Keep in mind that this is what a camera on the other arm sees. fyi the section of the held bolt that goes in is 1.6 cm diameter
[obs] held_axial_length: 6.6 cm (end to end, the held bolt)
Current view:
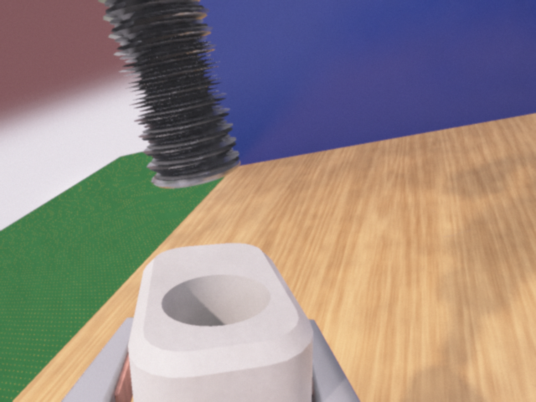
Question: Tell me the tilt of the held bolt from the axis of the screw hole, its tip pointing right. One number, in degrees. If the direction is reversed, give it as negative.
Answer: 11

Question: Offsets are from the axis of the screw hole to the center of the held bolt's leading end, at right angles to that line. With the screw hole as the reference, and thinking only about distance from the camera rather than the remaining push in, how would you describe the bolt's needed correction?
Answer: Closer to the camera

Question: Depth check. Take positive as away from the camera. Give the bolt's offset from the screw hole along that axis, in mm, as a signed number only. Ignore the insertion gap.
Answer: +11

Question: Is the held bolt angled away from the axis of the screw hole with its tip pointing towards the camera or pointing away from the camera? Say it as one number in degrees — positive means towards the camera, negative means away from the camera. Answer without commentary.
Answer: -4

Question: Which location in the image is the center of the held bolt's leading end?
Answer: [197, 173]

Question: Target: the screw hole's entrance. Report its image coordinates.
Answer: [216, 297]

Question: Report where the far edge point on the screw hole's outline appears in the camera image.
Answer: [215, 274]

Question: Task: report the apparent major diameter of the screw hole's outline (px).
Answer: 109 px

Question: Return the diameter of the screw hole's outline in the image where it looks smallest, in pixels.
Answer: 51 px

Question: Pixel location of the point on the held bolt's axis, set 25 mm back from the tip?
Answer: [158, 19]

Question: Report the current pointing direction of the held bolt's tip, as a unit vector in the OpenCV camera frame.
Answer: [0.18, 0.93, 0.33]

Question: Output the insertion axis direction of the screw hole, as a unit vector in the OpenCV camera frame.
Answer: [0.01, 0.97, 0.23]

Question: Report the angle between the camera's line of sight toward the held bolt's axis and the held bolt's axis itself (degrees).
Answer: 77 degrees

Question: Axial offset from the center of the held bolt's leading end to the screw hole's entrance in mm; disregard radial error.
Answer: 18 mm

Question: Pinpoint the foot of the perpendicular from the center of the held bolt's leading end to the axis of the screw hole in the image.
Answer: [212, 185]

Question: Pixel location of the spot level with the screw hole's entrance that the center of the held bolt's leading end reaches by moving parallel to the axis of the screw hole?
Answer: [202, 270]
